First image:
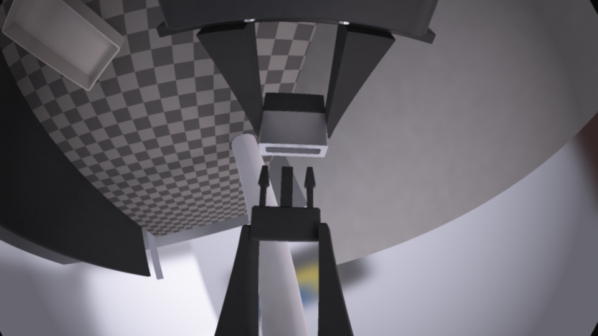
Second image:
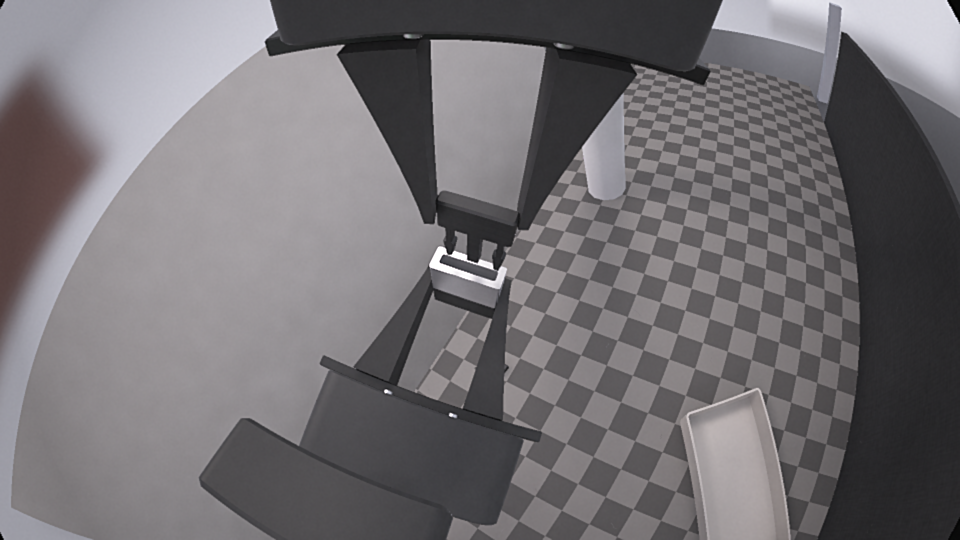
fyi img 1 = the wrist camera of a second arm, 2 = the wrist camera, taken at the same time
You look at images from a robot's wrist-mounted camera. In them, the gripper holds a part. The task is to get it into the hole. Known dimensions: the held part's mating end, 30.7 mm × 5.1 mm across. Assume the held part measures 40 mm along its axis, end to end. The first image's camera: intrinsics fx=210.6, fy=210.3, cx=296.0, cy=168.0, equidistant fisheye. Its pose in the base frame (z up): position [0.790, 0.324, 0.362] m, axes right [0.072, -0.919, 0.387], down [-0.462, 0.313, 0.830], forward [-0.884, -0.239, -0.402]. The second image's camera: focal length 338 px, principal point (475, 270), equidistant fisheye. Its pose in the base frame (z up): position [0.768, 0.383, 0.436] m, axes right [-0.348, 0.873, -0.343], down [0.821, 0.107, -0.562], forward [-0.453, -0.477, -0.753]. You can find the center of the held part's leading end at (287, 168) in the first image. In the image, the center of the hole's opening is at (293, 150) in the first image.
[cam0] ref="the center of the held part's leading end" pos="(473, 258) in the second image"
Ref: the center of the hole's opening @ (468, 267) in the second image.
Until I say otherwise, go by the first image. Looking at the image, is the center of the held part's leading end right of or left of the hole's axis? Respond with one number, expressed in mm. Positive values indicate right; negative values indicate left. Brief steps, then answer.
Leading end at (287, 168), hole at (293, 150)
Gap along the axis ≈ 11.9 mm
Pushed straight in, it lands at (288, 149)
Its miss has a component of 5.0 px left
Scale that way ≈ 1.72 px/mm
Offset = 5.0 / 1.72 = 2.9 mm
=> -2.9
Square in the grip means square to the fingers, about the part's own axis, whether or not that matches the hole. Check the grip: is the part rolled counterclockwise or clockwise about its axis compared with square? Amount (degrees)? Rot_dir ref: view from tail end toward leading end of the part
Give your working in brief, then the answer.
Across its leading end, its midline runs from (262, 167) to (312, 168)
Square in the fingers, that would run from (264, 170) to (312, 165)
So it's rolled about 16° clockwise
=> clockwise, 16 degrees
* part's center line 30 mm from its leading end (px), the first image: (285, 221)
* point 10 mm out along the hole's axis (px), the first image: (292, 165)
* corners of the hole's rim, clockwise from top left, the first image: (265, 146), (321, 148), (319, 154), (265, 152)
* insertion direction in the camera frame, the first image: [0.01, -0.90, 0.43]
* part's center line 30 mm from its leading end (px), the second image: (476, 220)
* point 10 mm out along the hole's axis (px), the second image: (468, 257)
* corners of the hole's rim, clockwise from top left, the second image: (442, 253), (499, 271), (495, 282), (437, 263)
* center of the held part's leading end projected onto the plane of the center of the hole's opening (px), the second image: (472, 270)
